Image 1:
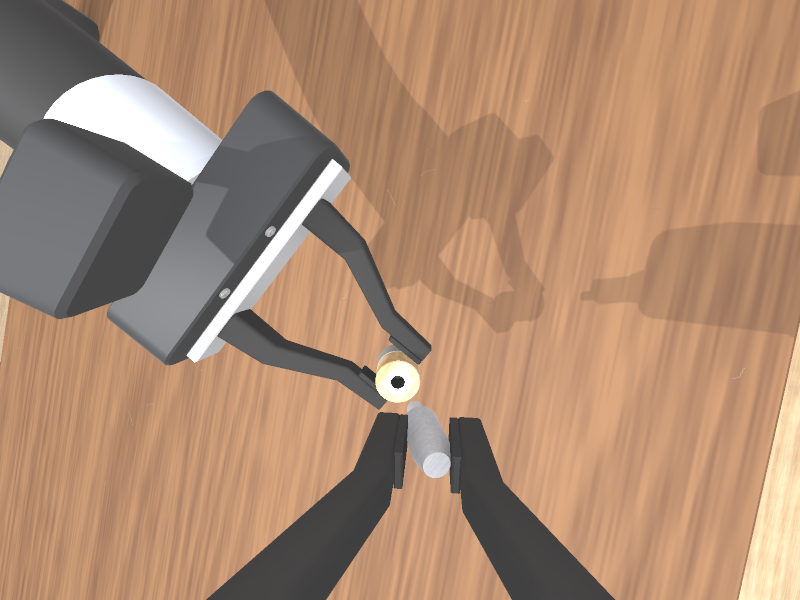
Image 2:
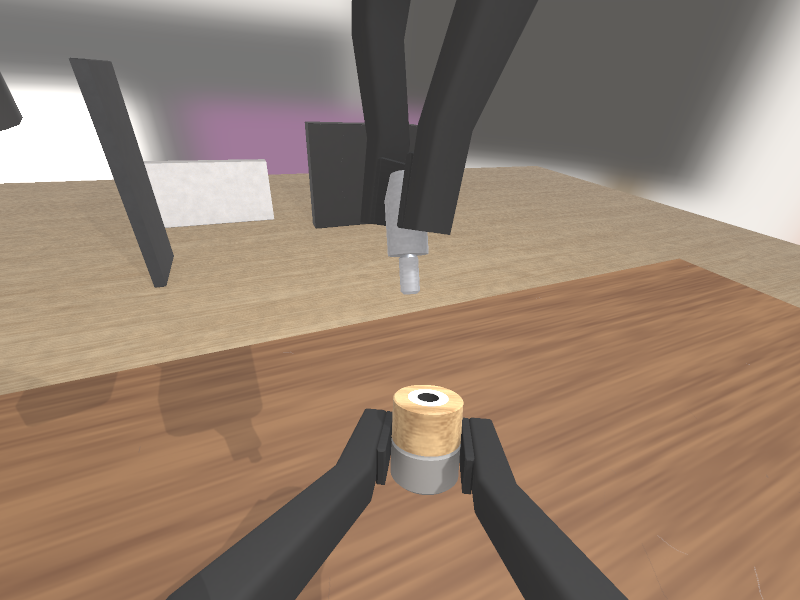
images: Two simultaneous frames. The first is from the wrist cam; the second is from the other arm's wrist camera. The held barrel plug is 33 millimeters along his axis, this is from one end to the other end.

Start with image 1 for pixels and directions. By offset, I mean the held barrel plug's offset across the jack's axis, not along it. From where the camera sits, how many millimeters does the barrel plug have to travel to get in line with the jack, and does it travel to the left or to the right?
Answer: 6 mm, to the left
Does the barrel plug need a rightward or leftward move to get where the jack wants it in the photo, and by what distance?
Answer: Leftward, 6 mm
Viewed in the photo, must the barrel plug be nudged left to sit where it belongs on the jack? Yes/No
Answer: Yes
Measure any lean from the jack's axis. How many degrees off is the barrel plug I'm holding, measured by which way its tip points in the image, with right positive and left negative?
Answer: -7°
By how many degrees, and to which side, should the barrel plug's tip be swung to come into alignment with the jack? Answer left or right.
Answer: 7 degrees, right
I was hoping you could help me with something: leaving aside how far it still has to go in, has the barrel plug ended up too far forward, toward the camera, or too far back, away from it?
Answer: forward
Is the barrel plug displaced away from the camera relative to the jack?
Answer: No
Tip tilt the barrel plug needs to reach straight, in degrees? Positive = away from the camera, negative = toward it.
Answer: -2°
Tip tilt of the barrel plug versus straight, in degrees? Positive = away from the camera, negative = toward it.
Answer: +2°
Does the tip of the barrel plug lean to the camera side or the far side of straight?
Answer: It leans to the far side, by 2°.
